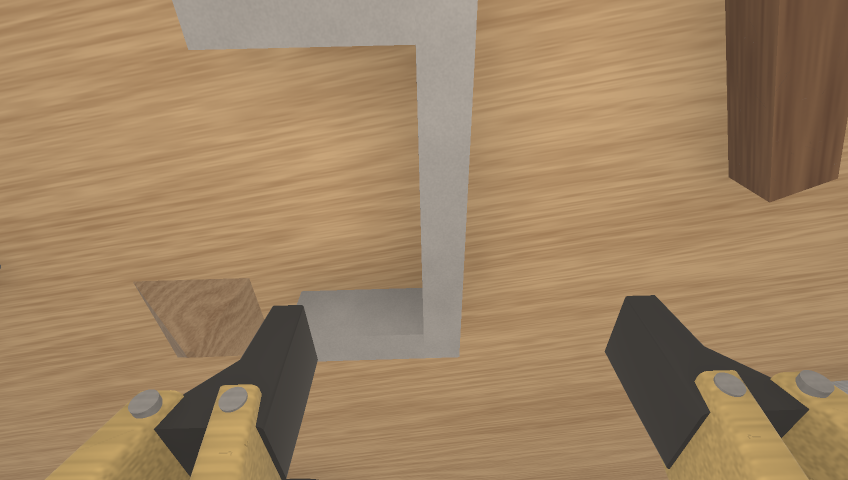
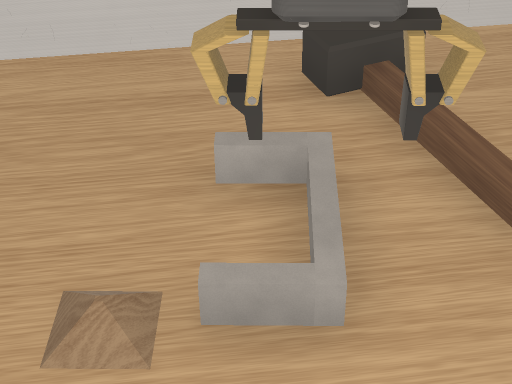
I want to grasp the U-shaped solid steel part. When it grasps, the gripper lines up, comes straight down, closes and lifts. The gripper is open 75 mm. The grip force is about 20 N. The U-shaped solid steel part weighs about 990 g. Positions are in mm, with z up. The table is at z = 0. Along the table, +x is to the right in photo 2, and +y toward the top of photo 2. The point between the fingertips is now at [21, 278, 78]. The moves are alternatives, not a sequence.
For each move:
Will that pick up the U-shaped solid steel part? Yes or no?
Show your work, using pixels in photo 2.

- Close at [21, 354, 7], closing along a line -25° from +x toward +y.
Open fingertips: [266, 147] and [370, 173]
Their height above the table: 7 mm
Way in: clear.
The fingers overlap it by 24 mm from their tips.
They meet a corner or a slope.
That's too steep for friction to hold.
Answer: No

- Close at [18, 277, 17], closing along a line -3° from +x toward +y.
Open fingertips: [257, 217] and [385, 221]
Their height above the table: 17 mm
Way in: clear.
The fingers overlap it by 13 mm from their tips.
Width at the pads: 16 mm
Once gripped, the pads press on it head-on.
Weight: about 990 g
Center of mass: [294, 218], 17 mm horizontally from the middle of where it's gripped
The pads can hold that.
Answer: Yes

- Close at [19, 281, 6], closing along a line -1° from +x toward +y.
Open fingertips: [259, 229] and [384, 230]
Their height above the table: 6 mm
Way in: clear.
The fingers overlap it by 24 mm from their tips.
Width at the pads: 15 mm
Once gripped, the pads press on it head-on.
Weight: about 990 g
Center of mass: [294, 218], 17 mm horizontally from the middle of where it's gripped
The pads can hold that.
Answer: Yes

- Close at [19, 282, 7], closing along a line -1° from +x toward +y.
Open fingertips: [258, 227] and [384, 227]
Their height above the table: 7 mm
Way in: clear.
The fingers overlap it by 23 mm from their tips.
Width at the pads: 15 mm
Once gripped, the pads press on it head-on.
Weight: about 990 g
Center of mass: [294, 218], 17 mm horizontally from the middle of where it's gripped
The pads can hold that.
Answer: Yes

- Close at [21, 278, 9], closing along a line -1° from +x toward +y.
Open fingertips: [263, 228] and [389, 228]
Their height above the table: 9 mm
Way in: clear.
The fingers overlap it by 21 mm from their tips.
Width at the pads: 15 mm
Once gripped, the pads press on it head-on.
Weight: about 990 g
Center of mass: [294, 218], 17 mm horizontally from the middle of where it's gripped
The pads can hold that.
Answer: Yes

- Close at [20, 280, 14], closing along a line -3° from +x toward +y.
Open fingertips: [262, 218] and [388, 221]
Their height above the table: 14 mm
Way in: clear.
The fingers overlap it by 17 mm from their tips.
Width at the pads: 16 mm
Once gripped, the pads press on it head-on.
Weight: about 990 g
Center of mass: [294, 218], 17 mm horizontally from the middle of where it's gripped
The pads can hold that.
Answer: Yes
